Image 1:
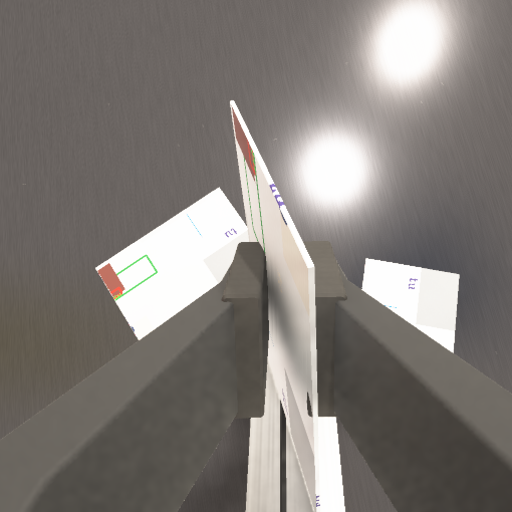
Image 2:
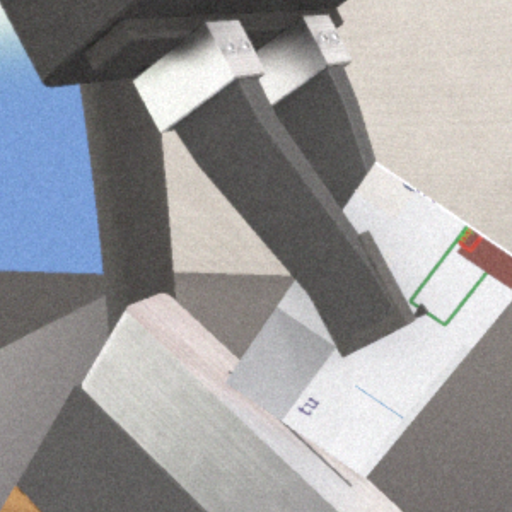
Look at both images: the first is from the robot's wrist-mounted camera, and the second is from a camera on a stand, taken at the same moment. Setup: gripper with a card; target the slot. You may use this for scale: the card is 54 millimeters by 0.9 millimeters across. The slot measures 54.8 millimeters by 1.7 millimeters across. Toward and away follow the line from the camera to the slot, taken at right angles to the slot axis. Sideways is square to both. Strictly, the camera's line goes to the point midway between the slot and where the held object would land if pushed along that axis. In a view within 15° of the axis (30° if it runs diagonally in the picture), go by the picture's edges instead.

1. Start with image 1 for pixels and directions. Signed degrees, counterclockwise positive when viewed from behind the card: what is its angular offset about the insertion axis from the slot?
+16
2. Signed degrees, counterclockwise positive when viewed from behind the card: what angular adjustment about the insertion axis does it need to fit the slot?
-16
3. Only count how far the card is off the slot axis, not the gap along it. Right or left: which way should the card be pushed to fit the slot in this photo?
It should be pushed to the left.
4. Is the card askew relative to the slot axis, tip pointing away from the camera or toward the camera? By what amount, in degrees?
Away, 1°
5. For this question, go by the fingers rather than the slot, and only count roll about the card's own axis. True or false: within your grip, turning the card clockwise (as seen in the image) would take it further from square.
False
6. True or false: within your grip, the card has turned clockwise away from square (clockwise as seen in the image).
False
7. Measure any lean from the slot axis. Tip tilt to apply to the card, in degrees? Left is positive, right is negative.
+3°
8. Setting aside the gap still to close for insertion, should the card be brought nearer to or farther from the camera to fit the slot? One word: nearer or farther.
nearer
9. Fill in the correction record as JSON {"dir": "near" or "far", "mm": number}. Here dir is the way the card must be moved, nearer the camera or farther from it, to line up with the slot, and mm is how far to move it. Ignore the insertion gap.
{"dir": "near", "mm": 2.2}
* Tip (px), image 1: (287, 416)
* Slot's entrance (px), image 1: (283, 427)
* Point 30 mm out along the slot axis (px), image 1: (281, 364)
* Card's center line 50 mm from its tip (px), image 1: (275, 300)
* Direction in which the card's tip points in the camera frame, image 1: [0.06, 0.78, 0.62]
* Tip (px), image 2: (295, 429)
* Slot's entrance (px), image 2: (289, 427)
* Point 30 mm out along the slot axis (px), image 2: (339, 362)
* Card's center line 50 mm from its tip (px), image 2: (383, 312)
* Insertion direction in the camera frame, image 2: [-0.46, 0.68, 0.57]
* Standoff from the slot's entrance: 1.8 mm
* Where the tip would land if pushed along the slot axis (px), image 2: (292, 433)
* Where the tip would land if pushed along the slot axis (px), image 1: (287, 419)
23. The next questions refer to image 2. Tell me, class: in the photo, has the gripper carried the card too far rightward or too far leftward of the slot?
It has carried it too far rightward.
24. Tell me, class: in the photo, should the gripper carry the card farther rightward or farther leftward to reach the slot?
It should carry it farther leftward.
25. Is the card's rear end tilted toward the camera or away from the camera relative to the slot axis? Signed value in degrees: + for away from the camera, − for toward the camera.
3
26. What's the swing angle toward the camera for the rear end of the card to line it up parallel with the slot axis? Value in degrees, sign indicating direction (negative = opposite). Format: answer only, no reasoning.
3
